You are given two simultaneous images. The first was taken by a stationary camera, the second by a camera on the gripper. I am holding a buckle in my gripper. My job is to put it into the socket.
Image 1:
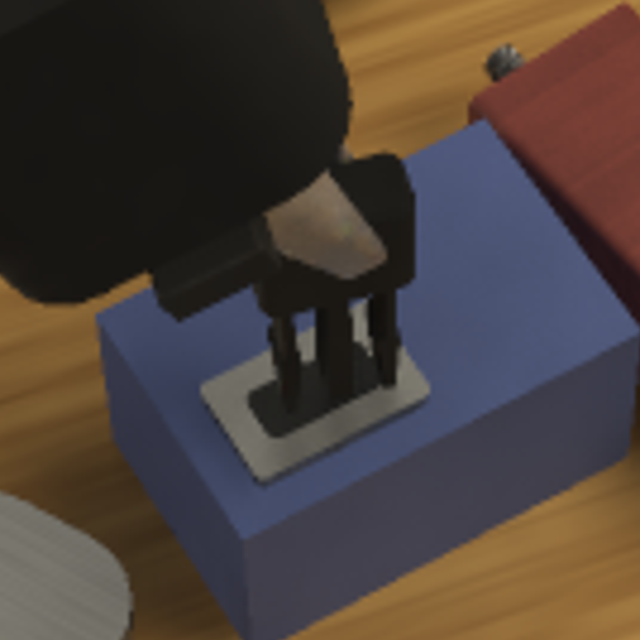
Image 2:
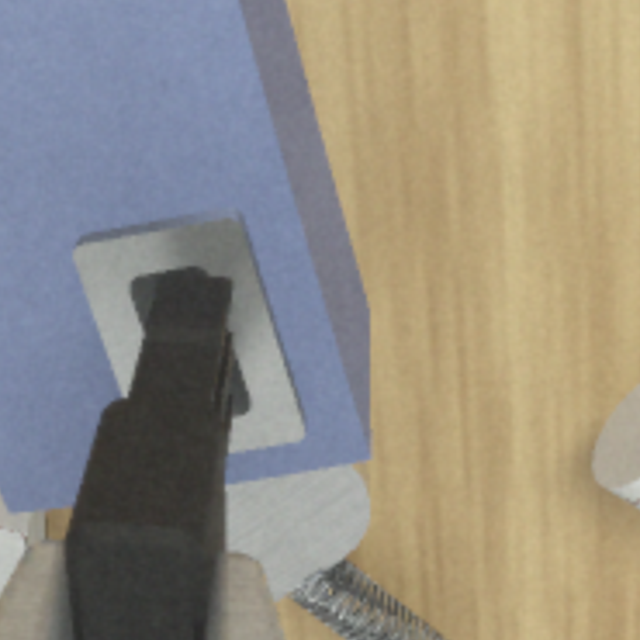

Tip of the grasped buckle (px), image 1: [335, 379]
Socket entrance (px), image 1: [315, 389]
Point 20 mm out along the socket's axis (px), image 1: [312, 311]
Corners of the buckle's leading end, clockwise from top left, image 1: [274, 371], [382, 344], [396, 387], [287, 414]
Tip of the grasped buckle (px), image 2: [197, 342]
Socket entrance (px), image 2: [191, 347]
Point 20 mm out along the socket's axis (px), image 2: [168, 457]
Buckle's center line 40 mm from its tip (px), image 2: [146, 598]
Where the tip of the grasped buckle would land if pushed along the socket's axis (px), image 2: [201, 327]
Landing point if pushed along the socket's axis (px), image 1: [335, 391]
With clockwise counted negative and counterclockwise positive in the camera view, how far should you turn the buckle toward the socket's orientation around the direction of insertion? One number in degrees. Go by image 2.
+15°
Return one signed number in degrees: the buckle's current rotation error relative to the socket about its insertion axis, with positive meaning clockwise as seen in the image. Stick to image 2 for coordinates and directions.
15
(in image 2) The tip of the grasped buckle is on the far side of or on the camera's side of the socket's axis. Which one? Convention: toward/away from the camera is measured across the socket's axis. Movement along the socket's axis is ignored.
Camera's side
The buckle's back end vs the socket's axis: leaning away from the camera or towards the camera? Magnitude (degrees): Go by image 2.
0 degrees
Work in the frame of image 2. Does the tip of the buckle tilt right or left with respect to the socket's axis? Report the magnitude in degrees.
0 degrees
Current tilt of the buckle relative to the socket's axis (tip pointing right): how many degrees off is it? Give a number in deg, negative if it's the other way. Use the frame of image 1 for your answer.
0
